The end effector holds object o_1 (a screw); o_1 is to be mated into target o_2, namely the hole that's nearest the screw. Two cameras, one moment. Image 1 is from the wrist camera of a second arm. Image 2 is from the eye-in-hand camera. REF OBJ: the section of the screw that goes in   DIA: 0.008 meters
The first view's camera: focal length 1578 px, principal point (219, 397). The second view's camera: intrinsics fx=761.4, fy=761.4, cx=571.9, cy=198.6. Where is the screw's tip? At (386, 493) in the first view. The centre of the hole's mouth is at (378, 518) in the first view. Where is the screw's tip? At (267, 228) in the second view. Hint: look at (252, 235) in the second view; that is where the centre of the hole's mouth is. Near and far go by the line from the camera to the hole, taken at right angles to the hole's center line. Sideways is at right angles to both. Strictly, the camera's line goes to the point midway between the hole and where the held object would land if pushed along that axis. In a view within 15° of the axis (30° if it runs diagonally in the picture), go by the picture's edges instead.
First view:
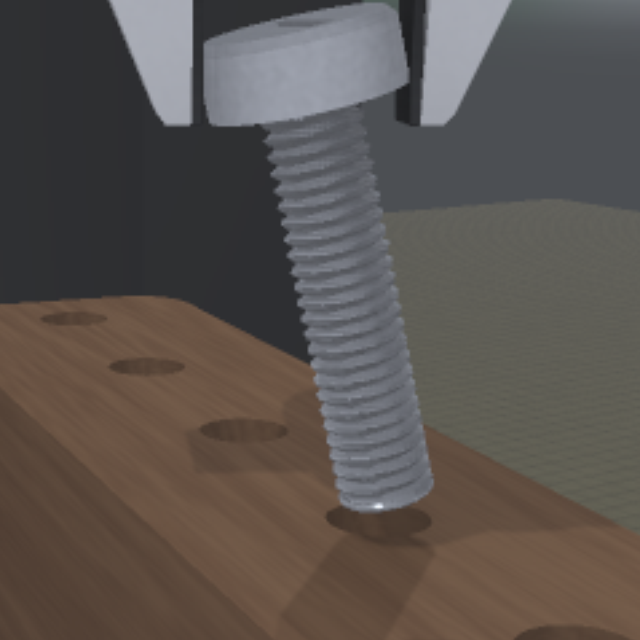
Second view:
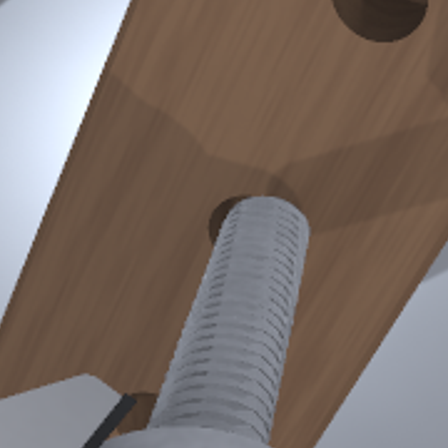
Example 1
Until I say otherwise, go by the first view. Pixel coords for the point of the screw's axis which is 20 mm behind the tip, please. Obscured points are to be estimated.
(339, 255)
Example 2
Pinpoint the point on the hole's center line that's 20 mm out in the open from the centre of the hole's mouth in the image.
(387, 282)
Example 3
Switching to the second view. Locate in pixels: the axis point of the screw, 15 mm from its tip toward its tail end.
(239, 330)
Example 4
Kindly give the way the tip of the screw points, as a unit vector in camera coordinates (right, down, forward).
[-0.18, -0.52, 0.83]
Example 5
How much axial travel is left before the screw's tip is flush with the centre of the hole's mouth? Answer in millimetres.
4 mm
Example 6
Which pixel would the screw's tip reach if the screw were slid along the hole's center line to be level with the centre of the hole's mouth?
(280, 213)
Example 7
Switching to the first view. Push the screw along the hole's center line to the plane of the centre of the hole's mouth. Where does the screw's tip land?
(385, 535)
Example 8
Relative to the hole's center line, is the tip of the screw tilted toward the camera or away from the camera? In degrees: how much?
away, 4.9°
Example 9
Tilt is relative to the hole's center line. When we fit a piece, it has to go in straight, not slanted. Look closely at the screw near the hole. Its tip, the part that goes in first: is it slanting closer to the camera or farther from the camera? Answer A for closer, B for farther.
B
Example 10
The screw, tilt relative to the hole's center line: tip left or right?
right
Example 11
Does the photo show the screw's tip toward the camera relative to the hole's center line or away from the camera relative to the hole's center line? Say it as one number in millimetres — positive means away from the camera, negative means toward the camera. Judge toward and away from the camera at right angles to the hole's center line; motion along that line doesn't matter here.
-4
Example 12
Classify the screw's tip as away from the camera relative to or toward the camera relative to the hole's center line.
toward
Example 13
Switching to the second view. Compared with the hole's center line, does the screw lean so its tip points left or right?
left
